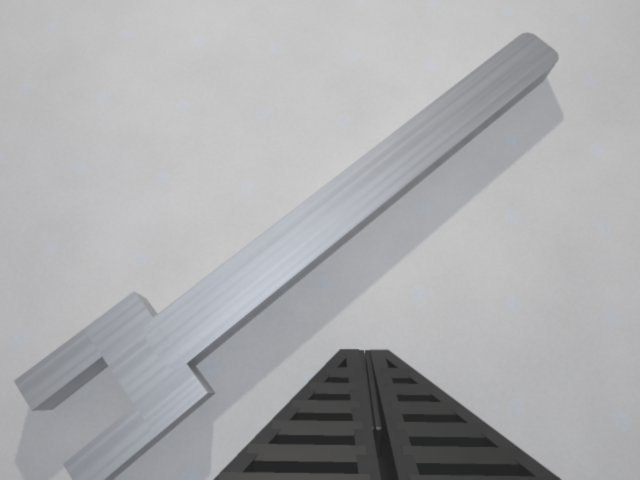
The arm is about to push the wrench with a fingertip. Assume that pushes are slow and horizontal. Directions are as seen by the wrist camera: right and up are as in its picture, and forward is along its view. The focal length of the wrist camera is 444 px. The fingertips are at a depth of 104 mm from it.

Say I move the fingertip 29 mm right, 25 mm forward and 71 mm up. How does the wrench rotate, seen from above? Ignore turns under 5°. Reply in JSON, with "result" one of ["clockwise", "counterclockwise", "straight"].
{"result": "counterclockwise"}

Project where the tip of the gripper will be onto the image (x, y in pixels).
(453, 94)

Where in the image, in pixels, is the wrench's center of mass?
(312, 232)
